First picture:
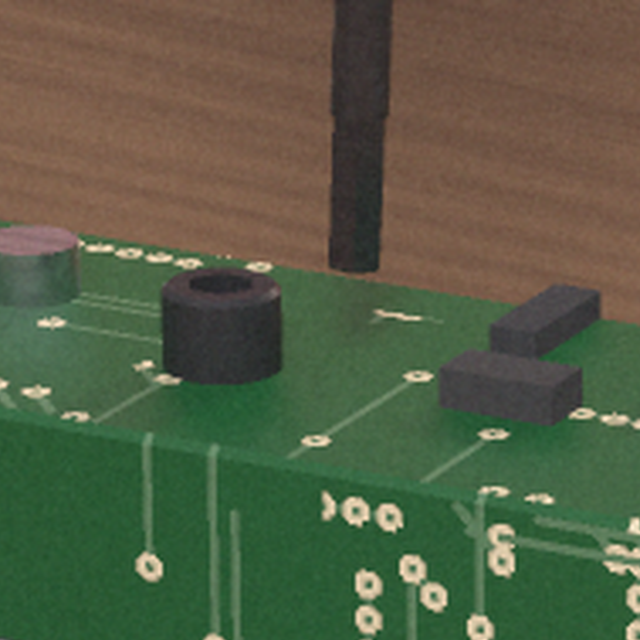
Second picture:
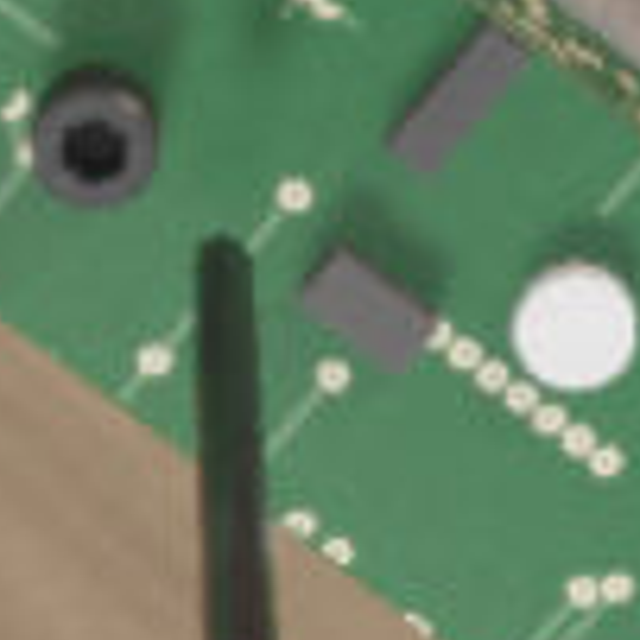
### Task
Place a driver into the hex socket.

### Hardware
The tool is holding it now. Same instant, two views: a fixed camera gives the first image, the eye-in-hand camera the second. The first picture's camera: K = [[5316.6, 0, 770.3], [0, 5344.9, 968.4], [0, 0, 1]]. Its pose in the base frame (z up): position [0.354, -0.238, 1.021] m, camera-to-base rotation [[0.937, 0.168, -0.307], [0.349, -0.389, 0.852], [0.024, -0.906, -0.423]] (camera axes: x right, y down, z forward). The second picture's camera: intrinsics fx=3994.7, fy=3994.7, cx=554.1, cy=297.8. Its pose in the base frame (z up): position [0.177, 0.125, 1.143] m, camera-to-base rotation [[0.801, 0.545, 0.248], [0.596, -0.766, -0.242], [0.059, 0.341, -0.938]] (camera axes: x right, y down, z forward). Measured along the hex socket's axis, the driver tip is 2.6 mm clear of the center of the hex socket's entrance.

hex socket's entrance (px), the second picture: (93, 151)
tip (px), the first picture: (354, 266)
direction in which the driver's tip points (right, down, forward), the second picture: [-0.09, -0.37, 0.92]
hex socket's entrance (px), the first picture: (221, 283)

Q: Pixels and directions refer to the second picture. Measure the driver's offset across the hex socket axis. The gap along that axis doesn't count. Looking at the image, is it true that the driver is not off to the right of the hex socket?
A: No

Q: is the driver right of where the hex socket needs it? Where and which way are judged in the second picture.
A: yes

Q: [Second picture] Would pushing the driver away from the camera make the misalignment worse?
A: Yes

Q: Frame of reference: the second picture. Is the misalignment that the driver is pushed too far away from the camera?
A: Yes

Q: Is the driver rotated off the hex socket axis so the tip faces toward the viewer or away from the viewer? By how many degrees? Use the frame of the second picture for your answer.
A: 1.7 degrees toward
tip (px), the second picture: (221, 259)
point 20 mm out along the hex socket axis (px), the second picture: (75, 263)
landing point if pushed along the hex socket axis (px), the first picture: (354, 305)
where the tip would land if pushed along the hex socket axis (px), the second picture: (222, 245)

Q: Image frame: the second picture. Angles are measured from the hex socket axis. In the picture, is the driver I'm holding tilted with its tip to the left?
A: Yes

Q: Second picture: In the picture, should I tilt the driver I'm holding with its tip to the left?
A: No
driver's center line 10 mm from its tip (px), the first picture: (359, 113)
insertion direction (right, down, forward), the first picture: [-0.02, 0.91, 0.42]
